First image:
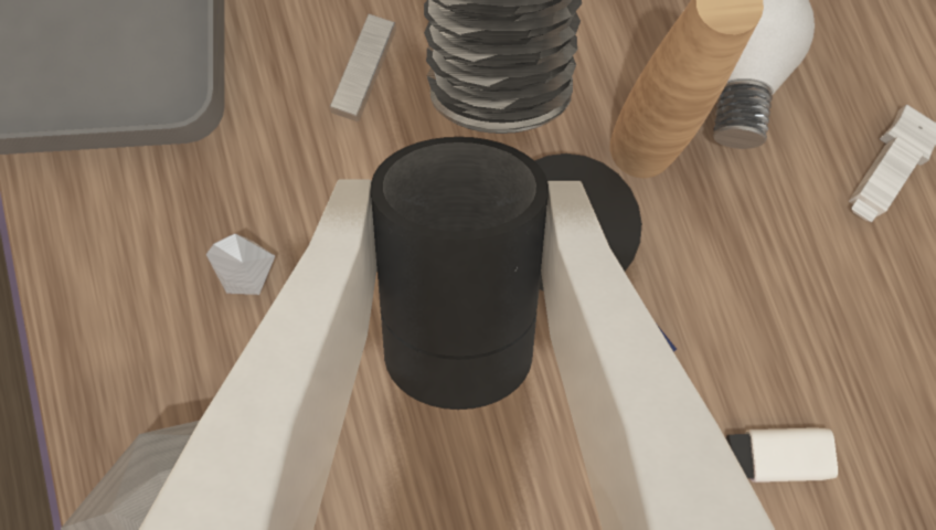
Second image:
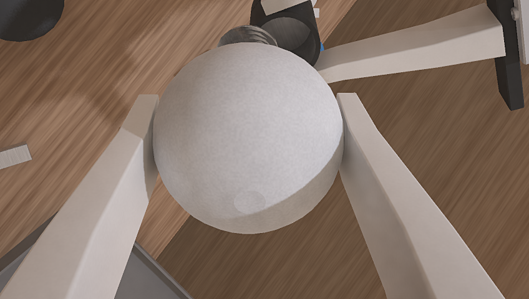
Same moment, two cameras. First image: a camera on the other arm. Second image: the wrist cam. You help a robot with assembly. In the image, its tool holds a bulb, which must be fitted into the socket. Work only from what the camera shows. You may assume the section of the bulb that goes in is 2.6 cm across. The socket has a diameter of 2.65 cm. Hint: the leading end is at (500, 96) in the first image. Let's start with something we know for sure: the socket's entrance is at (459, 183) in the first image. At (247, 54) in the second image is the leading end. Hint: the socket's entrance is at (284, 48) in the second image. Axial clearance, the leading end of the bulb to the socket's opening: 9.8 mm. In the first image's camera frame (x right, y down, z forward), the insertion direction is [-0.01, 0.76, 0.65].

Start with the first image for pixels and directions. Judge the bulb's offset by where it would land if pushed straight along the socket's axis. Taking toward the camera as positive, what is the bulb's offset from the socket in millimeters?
-13.4 mm

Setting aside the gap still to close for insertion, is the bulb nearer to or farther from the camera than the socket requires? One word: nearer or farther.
farther

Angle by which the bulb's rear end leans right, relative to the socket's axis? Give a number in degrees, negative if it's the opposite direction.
-1
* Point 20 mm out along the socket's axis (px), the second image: (285, 69)
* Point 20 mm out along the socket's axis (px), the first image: (460, 79)
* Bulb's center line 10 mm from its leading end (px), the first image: (501, 44)
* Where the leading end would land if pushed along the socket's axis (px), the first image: (498, 143)
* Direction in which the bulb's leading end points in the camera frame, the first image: [0.01, 0.73, 0.68]

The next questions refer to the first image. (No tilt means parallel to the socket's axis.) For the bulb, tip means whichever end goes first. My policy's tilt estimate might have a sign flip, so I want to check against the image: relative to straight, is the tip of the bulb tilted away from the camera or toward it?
The tip is tilted away from the camera.

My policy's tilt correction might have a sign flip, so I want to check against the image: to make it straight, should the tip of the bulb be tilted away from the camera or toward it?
The tip should be tilted toward the camera.
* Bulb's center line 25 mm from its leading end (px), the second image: (248, 84)
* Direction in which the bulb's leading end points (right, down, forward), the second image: [-0.04, -0.59, 0.80]
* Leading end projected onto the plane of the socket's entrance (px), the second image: (248, 44)
